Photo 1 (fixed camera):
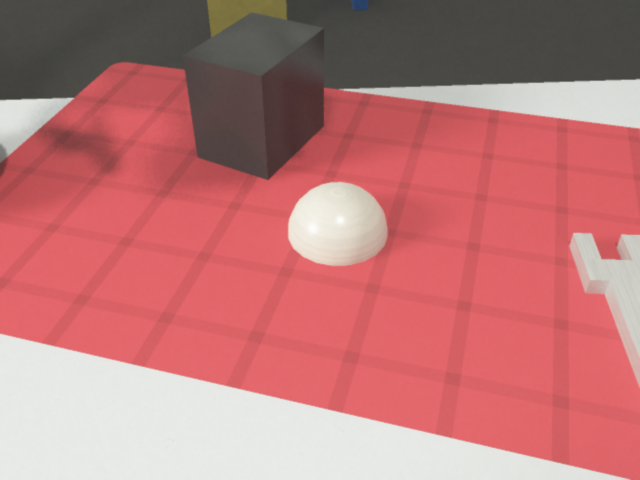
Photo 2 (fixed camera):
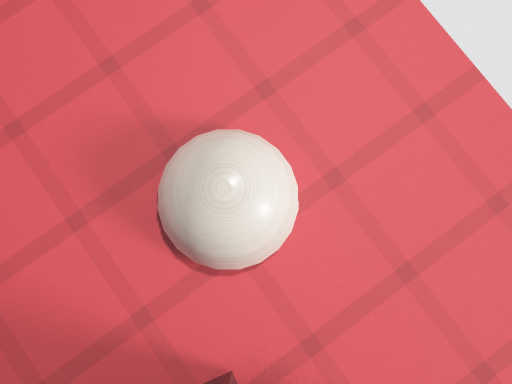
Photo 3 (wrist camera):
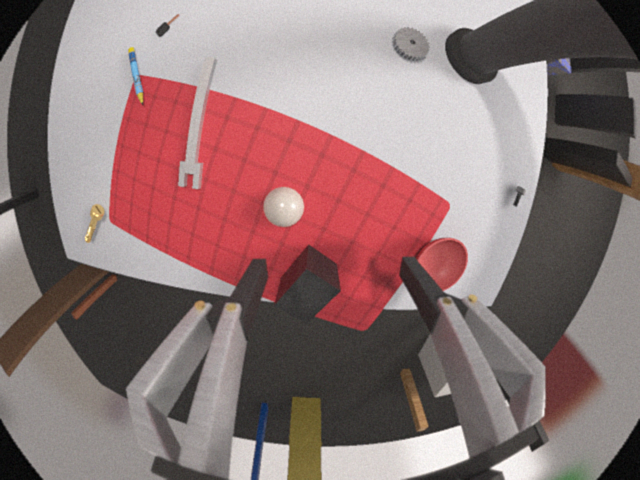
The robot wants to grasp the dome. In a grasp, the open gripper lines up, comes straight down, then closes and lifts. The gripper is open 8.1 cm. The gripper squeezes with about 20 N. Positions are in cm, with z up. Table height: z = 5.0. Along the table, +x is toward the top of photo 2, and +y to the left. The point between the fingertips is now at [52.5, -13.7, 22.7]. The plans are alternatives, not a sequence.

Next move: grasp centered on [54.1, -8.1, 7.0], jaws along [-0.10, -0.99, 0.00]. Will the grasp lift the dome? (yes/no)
no

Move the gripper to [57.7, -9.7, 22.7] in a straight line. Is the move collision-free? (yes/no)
yes
